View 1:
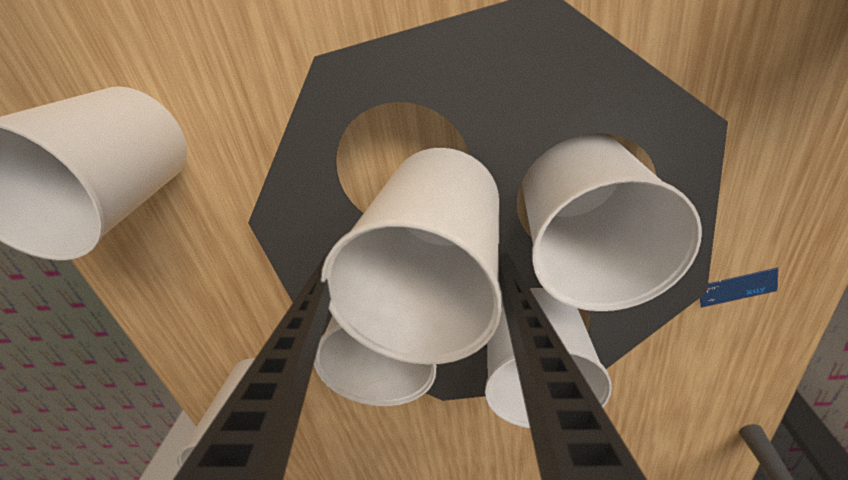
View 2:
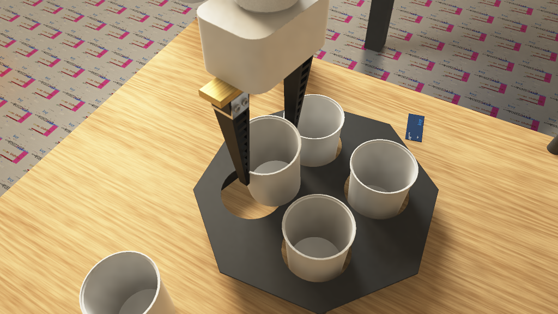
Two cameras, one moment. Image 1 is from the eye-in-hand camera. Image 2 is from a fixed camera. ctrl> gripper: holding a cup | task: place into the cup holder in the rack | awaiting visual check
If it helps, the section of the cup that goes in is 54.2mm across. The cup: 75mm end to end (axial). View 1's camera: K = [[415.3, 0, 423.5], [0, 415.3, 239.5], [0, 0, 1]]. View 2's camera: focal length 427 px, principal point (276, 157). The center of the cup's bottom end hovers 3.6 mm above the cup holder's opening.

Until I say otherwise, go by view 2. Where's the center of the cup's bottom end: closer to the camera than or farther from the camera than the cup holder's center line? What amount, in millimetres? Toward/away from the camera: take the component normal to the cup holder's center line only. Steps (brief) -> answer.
View 2: leading end at (274, 182), cup holder at (252, 190)
View 1: leading end at (443, 200), cup holder at (402, 171)
Let g be the gap along the axis, d the offset away from view 2's camera, and s the offset to the right in view 2
s ≈ 23.4 mm
In view 2 it looks 5.2 mm out along the axis: 0.55 g + 0.84 d - 0.04 s = 5.2
In view 1 it looks 8.1 mm out along the axis: 0.42 g - 0.79 d + 0.45 s = 8.1
Solving: g = 3.6 mm, d = 5.0 mm
Answer: farther, 5.0 mm
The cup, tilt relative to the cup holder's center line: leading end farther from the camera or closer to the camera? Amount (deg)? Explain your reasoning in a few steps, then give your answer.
Leading end at (274, 182)
50 mm back along its center line: (268, 158)
If it were straight, that would be at (272, 153)
The difference has a component of 4.2 px closer to the camera
At about 0.84 px/mm, that's 4.2 / 0.84 = 5.0 mm
Its back end leans asin(5.0 / 50) = 6° that way, so its leading end points farther from the camera
Answer: farther, 6°
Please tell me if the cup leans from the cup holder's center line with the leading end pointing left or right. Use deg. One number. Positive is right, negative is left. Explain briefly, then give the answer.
Leading end at (274, 182)
50 mm back along its center line: (268, 158)
If it were straight, that would be at (272, 153)
The difference has a component of 4.3 px left
At about 1.06 px/mm, that's 4.3 / 1.06 = 4.1 mm
Its back end leans asin(4.1 / 50) = 5° that way, so its leading end points right
Answer: 5
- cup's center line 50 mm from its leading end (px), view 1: (422, 260)
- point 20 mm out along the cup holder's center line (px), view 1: (397, 189)
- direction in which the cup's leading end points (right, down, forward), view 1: [0.20, -0.54, 0.82]
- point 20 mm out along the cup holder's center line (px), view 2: (251, 180)
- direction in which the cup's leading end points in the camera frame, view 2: [0.10, 0.51, 0.85]
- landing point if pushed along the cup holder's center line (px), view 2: (274, 184)
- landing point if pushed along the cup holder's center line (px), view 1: (443, 197)
